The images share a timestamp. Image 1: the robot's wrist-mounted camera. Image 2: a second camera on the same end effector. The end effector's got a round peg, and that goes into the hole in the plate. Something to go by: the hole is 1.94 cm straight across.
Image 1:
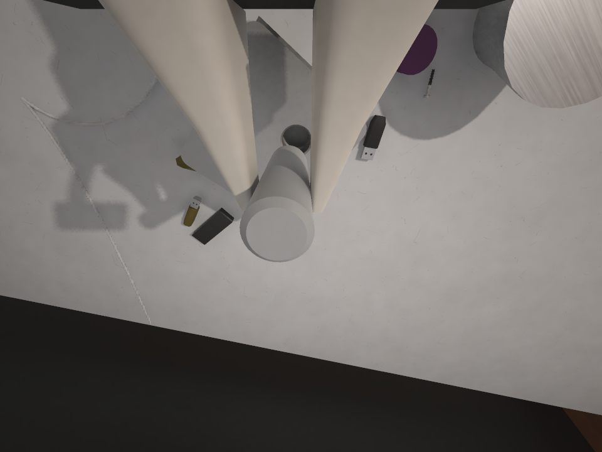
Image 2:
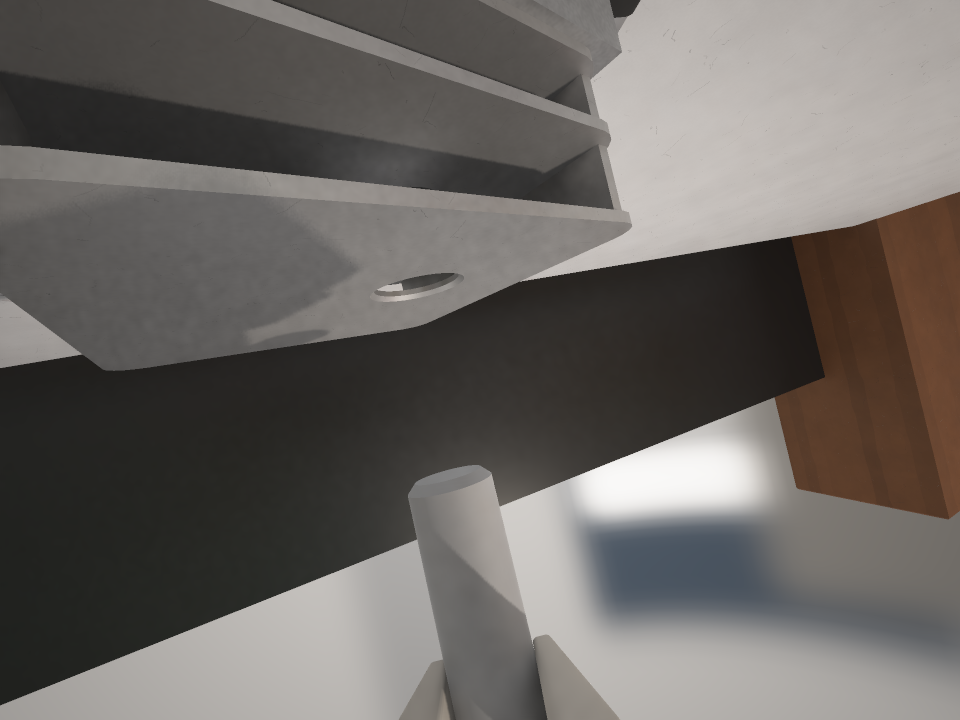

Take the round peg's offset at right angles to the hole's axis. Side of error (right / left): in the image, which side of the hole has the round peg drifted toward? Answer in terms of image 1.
Left

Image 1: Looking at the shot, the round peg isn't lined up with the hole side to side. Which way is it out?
Left

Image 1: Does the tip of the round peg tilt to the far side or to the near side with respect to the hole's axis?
Far side
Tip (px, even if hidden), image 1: (288, 163)
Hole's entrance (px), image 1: (296, 141)
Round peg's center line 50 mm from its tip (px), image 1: (283, 197)
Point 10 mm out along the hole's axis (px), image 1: (295, 145)
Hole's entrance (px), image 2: (418, 288)
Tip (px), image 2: (448, 474)
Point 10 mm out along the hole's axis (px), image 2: (428, 331)
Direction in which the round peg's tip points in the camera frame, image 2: [-0.24, -0.96, 0.12]
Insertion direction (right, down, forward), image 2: [-0.23, -0.97, 0.00]
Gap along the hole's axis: 42 mm
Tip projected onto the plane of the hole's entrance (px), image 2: (404, 291)
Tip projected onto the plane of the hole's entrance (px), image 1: (291, 141)

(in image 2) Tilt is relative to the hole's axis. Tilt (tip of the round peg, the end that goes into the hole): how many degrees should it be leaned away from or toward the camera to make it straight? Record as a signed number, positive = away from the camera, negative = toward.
-7°

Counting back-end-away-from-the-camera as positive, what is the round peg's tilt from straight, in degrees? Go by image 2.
-7 degrees

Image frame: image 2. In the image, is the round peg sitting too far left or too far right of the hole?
Left

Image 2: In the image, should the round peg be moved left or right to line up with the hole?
Right
